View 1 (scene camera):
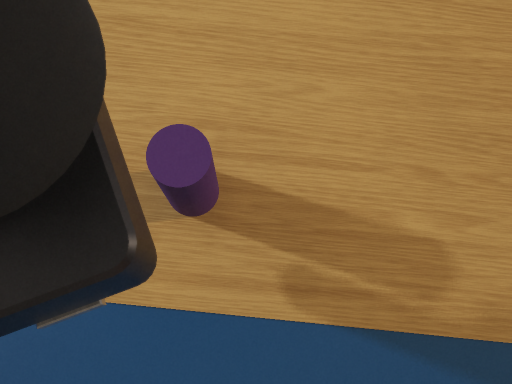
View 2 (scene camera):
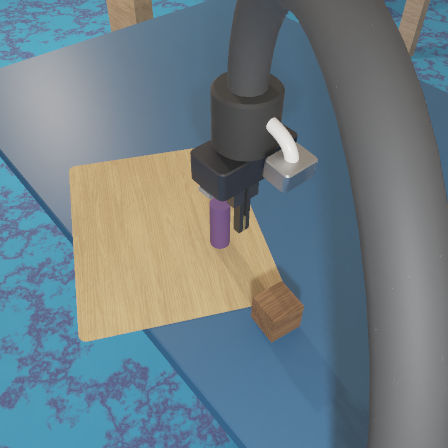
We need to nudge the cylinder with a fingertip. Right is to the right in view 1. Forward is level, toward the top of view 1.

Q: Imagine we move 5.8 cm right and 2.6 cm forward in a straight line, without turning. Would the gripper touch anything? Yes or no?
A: Yes
